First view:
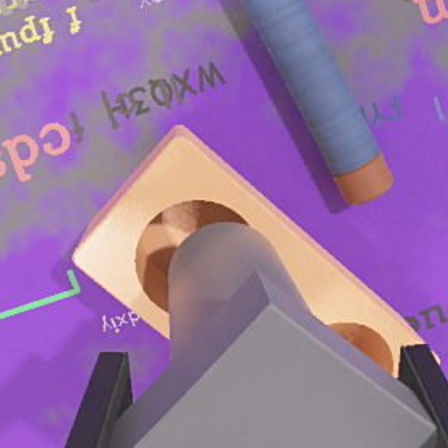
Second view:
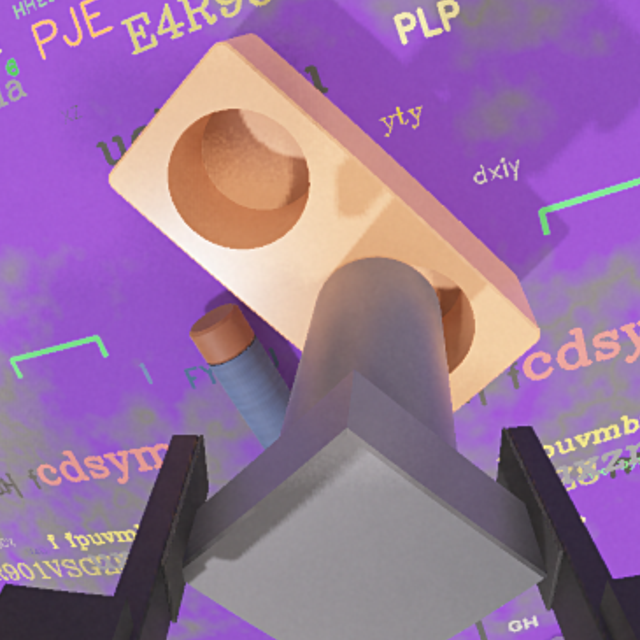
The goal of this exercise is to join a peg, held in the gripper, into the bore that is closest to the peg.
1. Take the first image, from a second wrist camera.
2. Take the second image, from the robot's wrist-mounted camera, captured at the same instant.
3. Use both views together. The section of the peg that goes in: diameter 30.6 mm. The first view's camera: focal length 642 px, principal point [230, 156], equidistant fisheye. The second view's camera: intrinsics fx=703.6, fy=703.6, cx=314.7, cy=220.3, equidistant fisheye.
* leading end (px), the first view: [225, 276]
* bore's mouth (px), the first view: [198, 261]
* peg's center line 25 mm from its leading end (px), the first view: [235, 311]
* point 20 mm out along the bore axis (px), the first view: [201, 286]
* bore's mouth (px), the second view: [406, 329]
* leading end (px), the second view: [377, 316]
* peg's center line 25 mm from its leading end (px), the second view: [373, 367]
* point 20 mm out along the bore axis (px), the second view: [408, 370]
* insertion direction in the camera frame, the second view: [0.10, -0.31, 0.95]
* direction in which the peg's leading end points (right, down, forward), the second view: [0.11, -0.30, 0.95]
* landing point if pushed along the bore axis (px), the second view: [377, 314]
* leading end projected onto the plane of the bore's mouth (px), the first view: [224, 275]

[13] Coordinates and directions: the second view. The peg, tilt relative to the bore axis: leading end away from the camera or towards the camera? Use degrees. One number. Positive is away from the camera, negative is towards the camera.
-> 1

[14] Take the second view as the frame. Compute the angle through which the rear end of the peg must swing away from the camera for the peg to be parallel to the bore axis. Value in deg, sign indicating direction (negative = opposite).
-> 1

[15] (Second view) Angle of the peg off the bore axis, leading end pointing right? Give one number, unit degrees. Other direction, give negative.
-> 1

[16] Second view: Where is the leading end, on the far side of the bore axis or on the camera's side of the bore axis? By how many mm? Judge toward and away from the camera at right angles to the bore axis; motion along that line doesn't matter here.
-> 4 mm to the camera's side

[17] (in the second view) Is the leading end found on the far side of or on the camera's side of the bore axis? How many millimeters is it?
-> 4 mm to the camera's side

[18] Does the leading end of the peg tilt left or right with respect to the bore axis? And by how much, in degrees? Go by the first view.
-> 1° left
